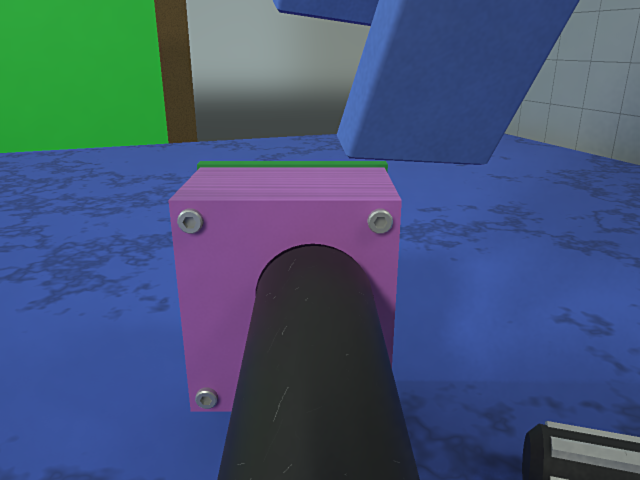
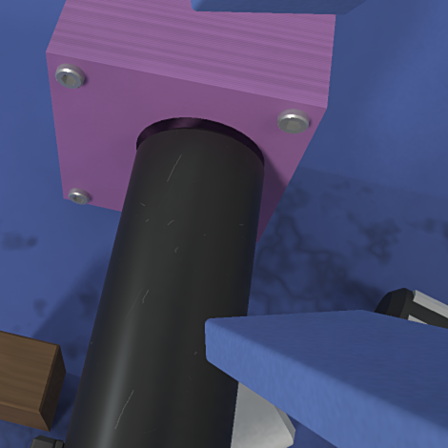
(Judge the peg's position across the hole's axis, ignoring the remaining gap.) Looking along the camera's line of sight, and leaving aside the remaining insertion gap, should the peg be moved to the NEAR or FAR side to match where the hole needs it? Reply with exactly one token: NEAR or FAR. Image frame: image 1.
FAR
